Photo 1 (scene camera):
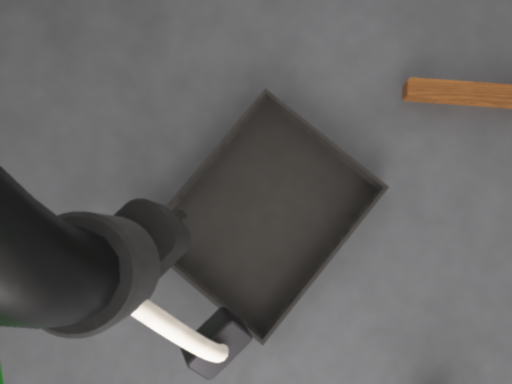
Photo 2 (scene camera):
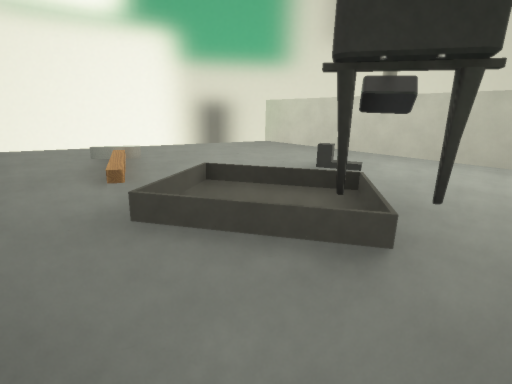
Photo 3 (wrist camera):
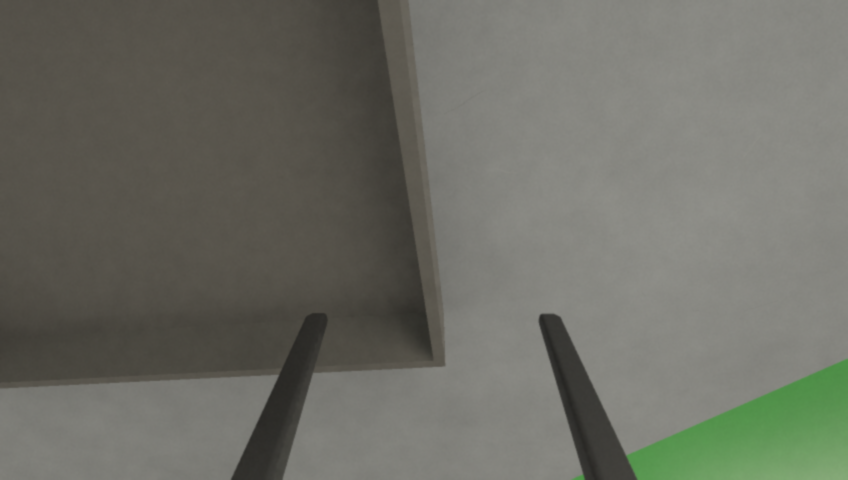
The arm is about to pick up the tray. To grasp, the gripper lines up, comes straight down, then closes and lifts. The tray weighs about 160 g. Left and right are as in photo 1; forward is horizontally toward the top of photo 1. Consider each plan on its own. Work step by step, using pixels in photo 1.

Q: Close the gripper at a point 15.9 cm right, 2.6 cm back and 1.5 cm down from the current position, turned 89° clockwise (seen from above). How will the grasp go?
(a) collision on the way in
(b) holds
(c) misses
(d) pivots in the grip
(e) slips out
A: Open fingertips: [288, 258] and [333, 302]
Their height above the table: 1.4 cm
Way in: clear.
The fingers overlap it by 1.2 cm from their tips.
Width at the pads: 0.3 cm
Once gripped, the pads press on it about 5° from head-on.
Weight: about 160 g
Center of mass: [263, 214], 8.7 cm horizontally from the middle of where it's gripped
The pads can hold that.
Answer: b

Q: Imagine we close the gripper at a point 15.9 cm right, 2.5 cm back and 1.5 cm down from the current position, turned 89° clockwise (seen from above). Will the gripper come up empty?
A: Open fingertips: [288, 258] and [333, 301]
Their height above the table: 1.4 cm
Way in: clear.
The fingers overlap it by 1.2 cm from their tips.
Width at the pads: 0.3 cm
Once gripped, the pads press on it about 5° from head-on.
Weight: about 160 g
Center of mass: [263, 214], 8.7 cm horizontally from the middle of where it's gripped
The pads can hold that.
Answer: No
